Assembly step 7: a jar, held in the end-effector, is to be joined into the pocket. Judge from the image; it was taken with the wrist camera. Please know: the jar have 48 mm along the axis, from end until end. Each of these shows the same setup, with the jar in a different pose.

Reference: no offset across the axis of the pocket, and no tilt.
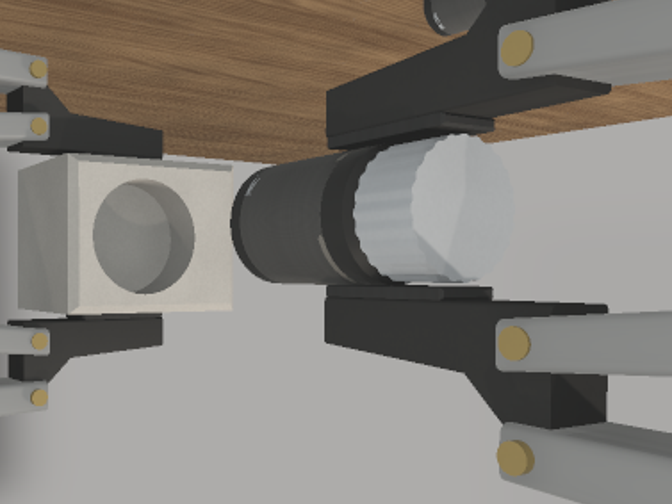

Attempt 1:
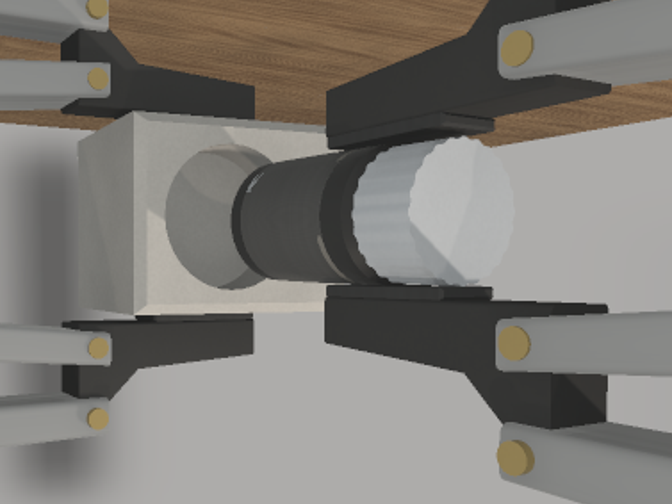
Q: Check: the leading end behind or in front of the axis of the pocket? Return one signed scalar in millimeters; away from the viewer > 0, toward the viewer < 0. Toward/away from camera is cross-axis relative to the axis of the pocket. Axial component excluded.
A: 5.3
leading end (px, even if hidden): [274, 221]
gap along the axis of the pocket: 8.0 mm

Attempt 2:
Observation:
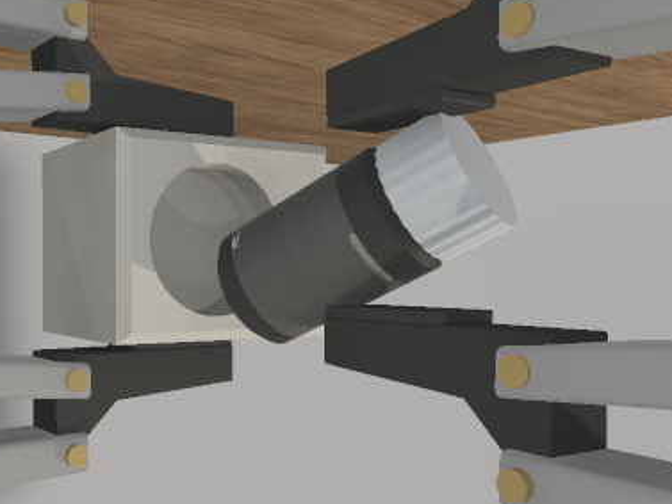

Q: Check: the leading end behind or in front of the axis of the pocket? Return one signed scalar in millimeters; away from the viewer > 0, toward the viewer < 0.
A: 3.6
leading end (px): [251, 291]
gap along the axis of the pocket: 6.8 mm

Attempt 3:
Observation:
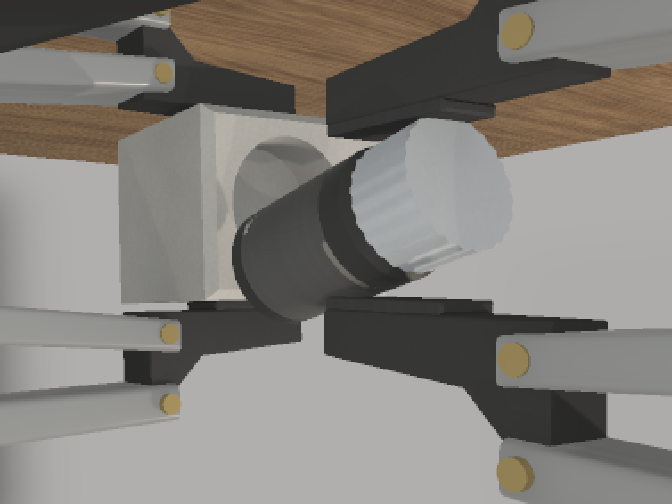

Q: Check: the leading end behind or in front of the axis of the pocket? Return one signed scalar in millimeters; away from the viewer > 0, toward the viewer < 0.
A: -13.6
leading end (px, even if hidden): [275, 269]
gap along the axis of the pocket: 9.2 mm

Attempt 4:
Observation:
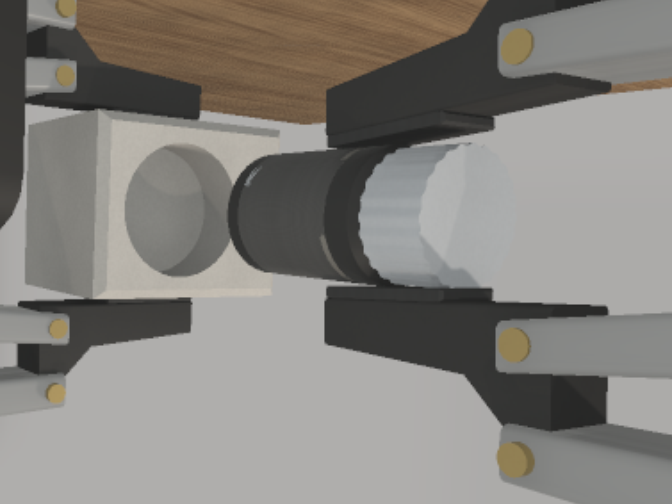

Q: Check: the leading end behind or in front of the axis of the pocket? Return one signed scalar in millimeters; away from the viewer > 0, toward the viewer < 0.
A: 3.1
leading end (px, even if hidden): [268, 214]
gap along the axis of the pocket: 27.7 mm

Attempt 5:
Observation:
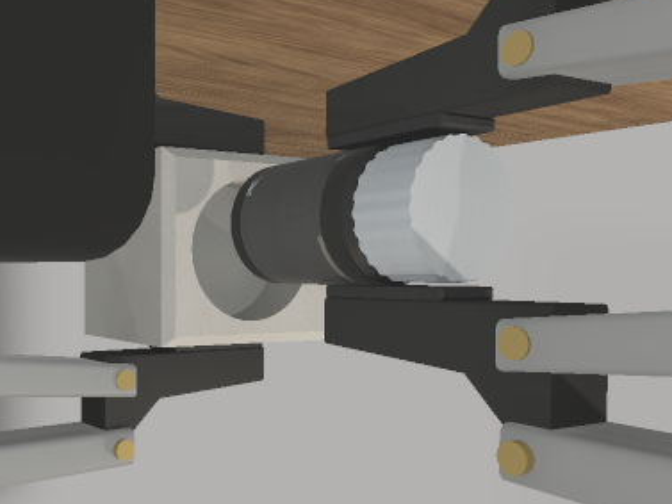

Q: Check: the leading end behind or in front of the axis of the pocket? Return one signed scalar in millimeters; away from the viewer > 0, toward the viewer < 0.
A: -1.7
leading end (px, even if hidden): [274, 225]
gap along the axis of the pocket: 10.4 mm

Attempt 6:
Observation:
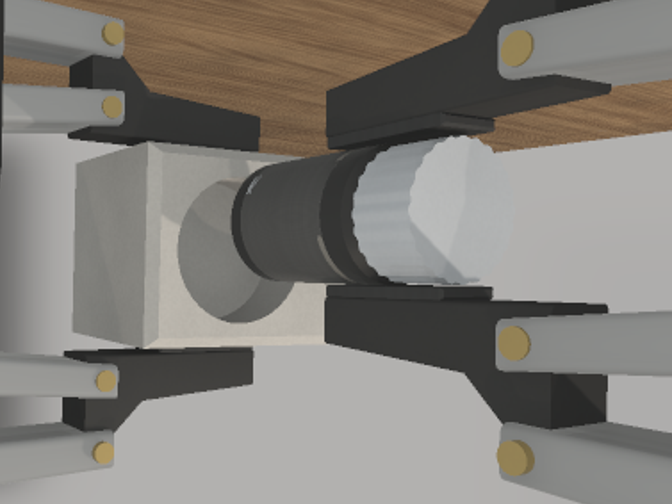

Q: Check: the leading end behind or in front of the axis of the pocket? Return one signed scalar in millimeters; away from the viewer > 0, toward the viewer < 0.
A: 3.7
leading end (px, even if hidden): [274, 223]
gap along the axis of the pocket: 6.9 mm

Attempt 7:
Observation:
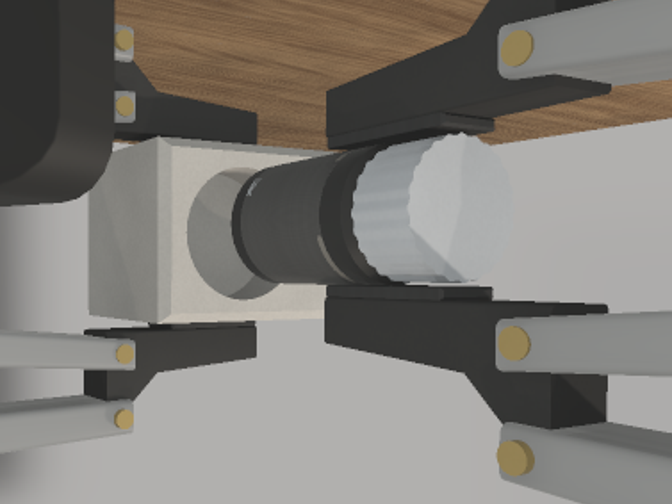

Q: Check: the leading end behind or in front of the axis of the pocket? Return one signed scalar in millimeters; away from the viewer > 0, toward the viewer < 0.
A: -6.8
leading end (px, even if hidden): [274, 225]
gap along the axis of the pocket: 21.5 mm
